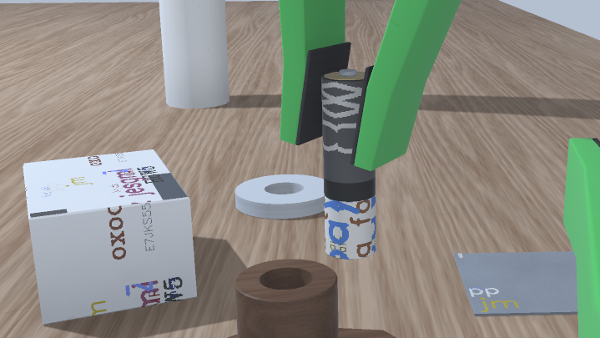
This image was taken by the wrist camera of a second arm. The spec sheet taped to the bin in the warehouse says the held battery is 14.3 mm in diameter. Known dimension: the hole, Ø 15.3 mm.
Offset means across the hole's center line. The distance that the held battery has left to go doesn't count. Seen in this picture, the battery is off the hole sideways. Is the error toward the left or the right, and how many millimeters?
Toward the right, 18.4 mm
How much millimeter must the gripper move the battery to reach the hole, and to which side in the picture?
18.4 mm to the left
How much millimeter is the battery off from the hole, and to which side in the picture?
18.4 mm to the right
